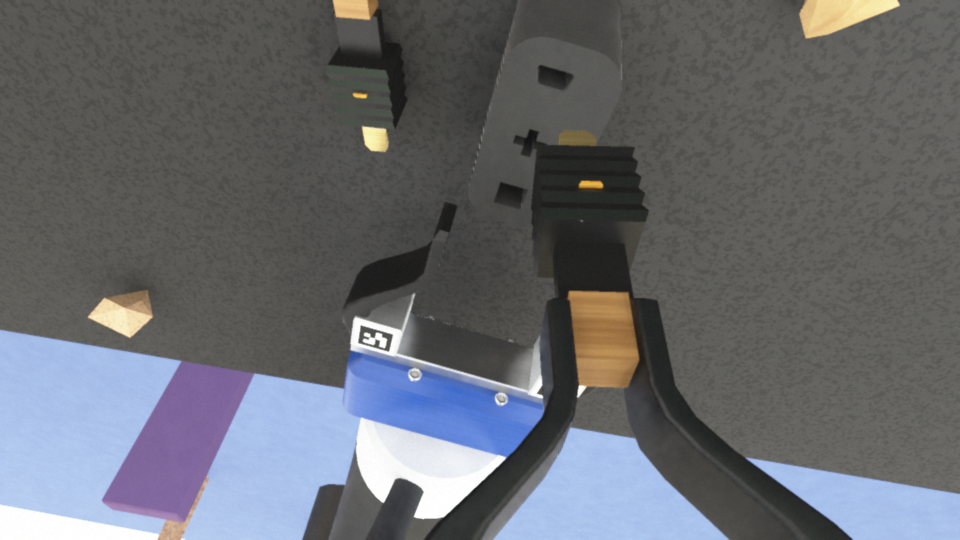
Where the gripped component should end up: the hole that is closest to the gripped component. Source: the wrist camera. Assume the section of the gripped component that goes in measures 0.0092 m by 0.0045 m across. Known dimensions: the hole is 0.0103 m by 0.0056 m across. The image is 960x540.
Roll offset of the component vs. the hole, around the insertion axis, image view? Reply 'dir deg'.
ccw 12.7

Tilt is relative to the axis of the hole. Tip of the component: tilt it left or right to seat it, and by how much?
Right by 6.5°

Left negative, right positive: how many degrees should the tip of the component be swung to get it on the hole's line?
6.5°

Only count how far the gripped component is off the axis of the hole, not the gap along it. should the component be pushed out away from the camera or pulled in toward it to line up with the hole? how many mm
pulled in toward the camera, 2.1 mm

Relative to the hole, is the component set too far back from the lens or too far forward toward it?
Too far back from the lens, 2.1 mm.

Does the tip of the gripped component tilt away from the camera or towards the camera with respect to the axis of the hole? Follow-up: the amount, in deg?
1.1° towards

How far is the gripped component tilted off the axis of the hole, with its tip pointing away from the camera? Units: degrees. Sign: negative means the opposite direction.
-1.1
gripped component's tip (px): (574, 135)
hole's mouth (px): (553, 79)
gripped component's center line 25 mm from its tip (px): (582, 203)
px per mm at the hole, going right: 3.6
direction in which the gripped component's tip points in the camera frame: [0.04, -0.77, 0.63]
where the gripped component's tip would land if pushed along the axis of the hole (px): (578, 87)
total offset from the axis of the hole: 7.3 mm
